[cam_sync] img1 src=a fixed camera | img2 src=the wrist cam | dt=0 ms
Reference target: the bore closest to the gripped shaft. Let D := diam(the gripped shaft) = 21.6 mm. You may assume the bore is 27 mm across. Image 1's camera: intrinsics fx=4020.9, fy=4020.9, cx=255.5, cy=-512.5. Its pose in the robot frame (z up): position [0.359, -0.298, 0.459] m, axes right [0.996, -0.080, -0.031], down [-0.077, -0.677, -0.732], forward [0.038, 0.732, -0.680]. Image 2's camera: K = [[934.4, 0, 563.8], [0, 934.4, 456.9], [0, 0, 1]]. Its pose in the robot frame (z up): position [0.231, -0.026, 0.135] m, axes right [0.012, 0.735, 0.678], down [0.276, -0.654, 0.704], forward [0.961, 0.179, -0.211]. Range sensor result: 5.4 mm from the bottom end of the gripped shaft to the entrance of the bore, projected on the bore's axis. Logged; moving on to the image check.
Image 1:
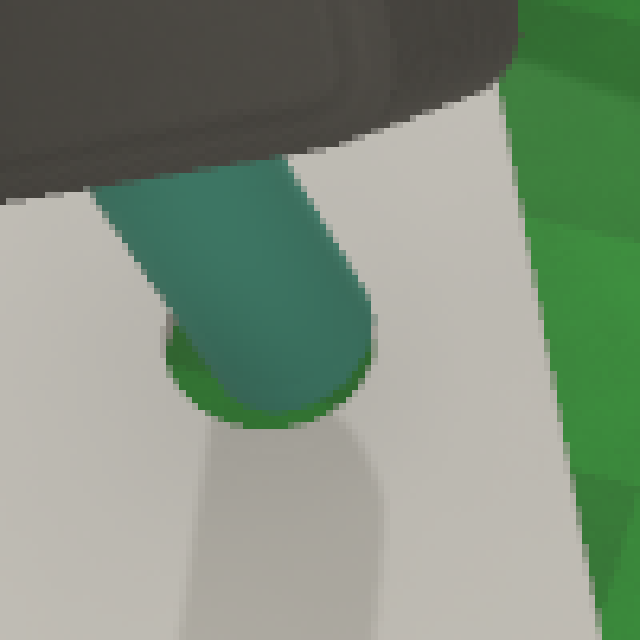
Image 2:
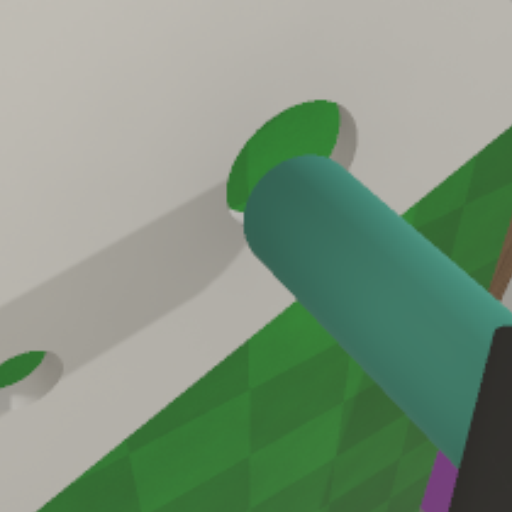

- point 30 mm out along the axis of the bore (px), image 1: x=262, y=192
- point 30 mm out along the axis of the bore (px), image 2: x=406, y=284
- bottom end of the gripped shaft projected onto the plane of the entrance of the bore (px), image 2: x=280, y=191
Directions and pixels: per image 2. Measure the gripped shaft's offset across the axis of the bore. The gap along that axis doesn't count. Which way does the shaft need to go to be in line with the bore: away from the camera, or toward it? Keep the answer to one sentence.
It needs to go toward the camera.
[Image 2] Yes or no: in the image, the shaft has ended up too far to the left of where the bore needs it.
Yes
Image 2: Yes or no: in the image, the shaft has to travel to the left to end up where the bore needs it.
No
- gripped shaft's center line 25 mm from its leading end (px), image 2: x=375, y=284
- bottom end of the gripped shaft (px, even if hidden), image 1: x=293, y=338
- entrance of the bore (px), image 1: x=269, y=338
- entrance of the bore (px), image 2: x=294, y=168
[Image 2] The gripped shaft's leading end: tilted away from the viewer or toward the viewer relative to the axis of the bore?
away
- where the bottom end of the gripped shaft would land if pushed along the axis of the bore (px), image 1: x=295, y=363
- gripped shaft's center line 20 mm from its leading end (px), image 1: x=238, y=253
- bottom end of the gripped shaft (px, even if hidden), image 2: x=299, y=212
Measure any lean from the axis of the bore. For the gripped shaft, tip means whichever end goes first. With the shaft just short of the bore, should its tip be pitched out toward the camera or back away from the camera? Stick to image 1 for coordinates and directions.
Out toward the camera
